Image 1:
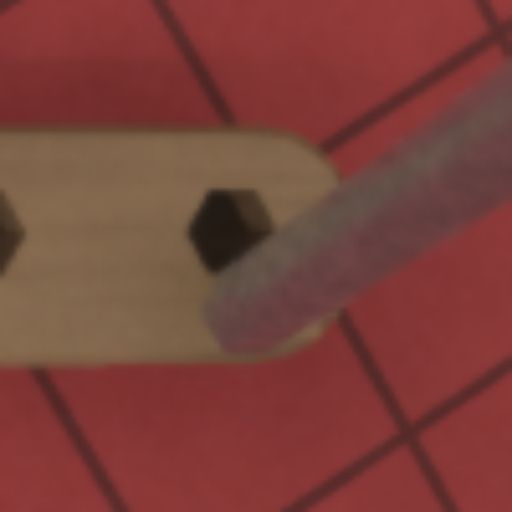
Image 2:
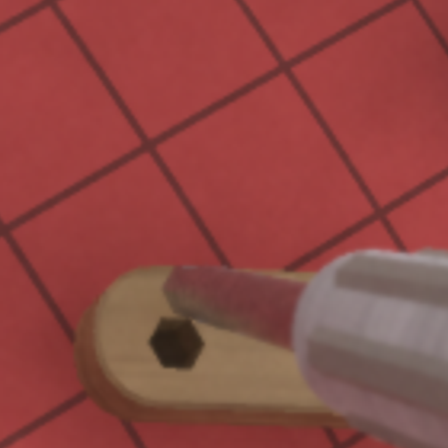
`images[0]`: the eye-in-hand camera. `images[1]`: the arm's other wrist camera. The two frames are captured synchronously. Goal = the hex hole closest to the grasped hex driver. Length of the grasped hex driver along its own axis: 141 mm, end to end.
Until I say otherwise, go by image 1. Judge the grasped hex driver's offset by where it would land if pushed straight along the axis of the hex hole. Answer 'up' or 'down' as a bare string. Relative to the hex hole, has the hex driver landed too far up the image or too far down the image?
down
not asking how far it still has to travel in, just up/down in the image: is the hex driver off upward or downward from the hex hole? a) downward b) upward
a
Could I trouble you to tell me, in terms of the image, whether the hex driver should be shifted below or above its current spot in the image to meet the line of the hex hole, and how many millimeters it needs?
Above, 6.2 mm
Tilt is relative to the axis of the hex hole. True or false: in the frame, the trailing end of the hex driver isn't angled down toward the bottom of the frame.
True
